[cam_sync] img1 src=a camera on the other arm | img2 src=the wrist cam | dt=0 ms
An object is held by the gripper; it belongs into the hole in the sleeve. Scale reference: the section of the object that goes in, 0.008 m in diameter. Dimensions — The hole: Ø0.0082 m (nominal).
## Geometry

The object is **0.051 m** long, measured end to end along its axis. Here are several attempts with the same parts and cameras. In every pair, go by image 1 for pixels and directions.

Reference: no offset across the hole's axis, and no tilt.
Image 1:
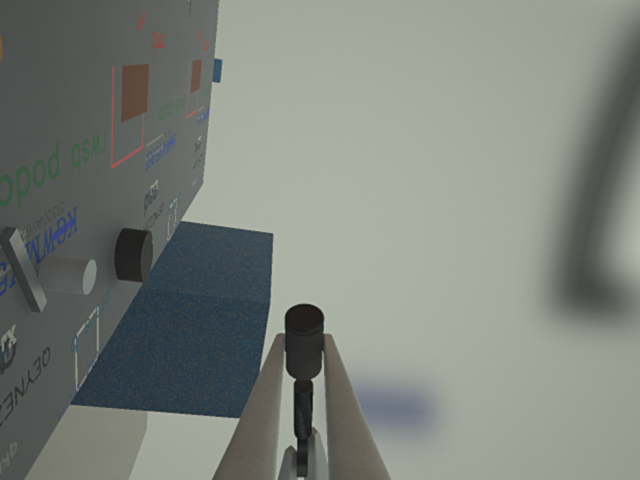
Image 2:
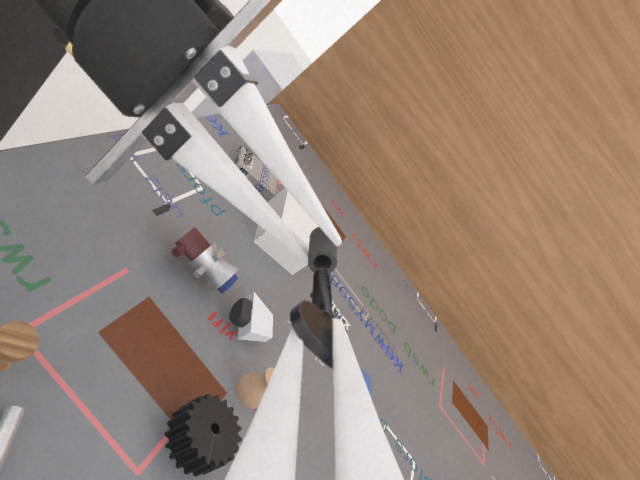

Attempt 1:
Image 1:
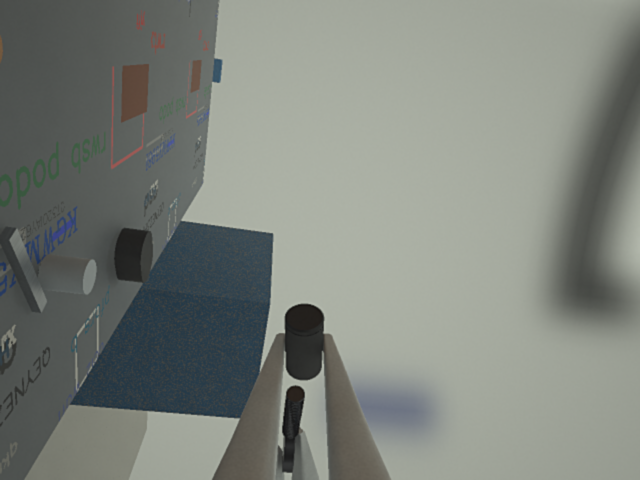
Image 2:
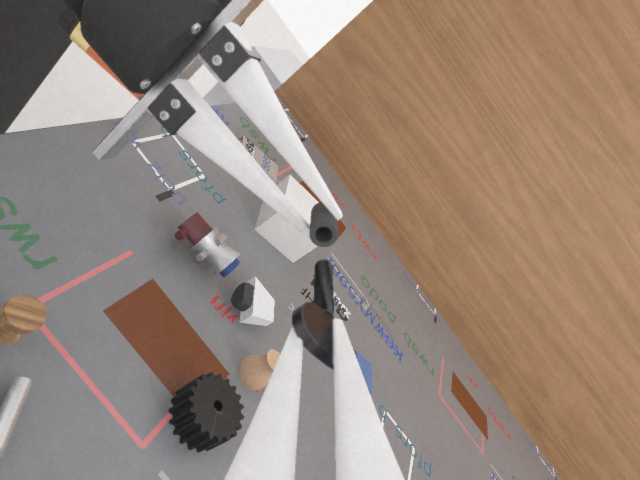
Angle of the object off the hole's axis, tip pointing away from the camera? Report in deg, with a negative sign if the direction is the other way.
-5

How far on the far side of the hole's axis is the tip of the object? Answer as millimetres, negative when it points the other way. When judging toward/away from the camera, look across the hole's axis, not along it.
4
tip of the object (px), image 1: x=295, y=393
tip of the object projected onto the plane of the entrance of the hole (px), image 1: x=295, y=358
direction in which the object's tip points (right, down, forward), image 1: [0.11, -0.74, -0.66]
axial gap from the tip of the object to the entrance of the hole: 22 mm

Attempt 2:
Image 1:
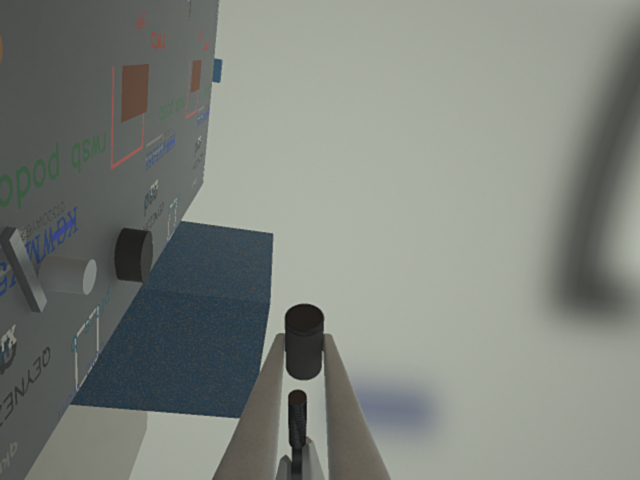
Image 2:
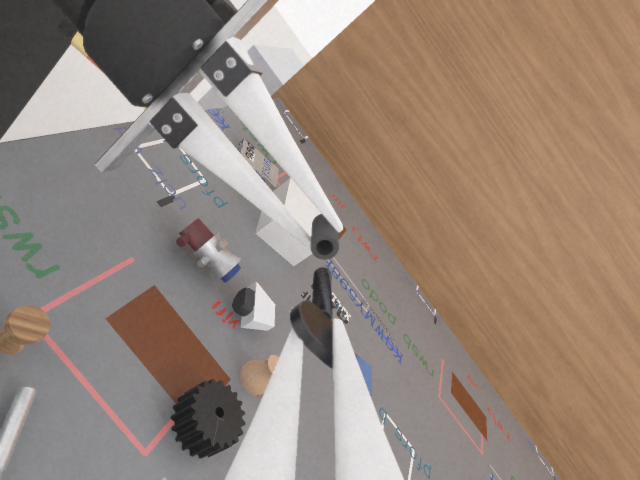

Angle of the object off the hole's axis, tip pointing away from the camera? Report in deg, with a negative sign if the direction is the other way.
0

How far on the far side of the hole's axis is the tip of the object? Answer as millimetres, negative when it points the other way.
1
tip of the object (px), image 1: x=297, y=397
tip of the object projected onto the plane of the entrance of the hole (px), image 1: x=297, y=363
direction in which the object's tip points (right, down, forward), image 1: [0.03, -0.80, -0.60]
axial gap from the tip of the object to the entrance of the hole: 21 mm

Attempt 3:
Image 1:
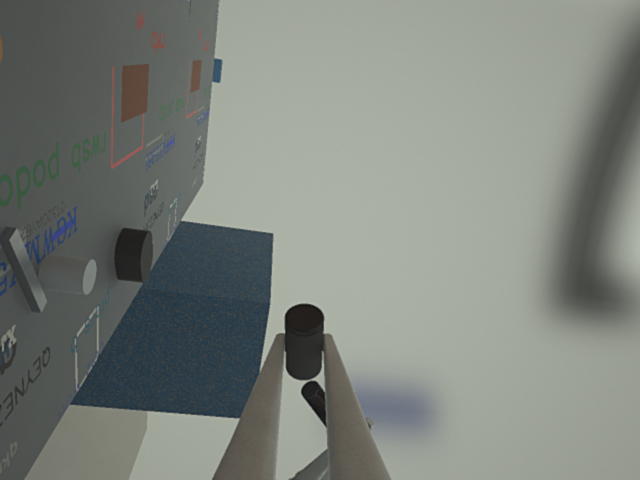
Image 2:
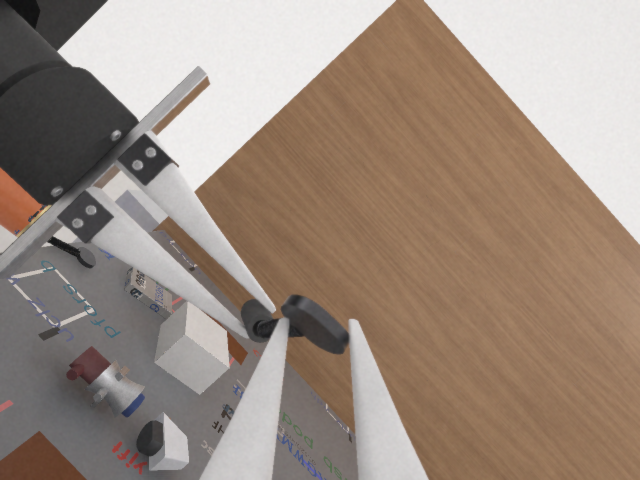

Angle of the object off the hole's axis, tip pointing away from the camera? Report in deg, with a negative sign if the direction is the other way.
1

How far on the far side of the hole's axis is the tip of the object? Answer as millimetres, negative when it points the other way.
-2
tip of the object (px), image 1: x=309, y=388
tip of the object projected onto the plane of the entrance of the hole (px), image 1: x=310, y=371
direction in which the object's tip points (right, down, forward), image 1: [-0.41, -0.74, -0.53]
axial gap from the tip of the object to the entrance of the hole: 10 mm
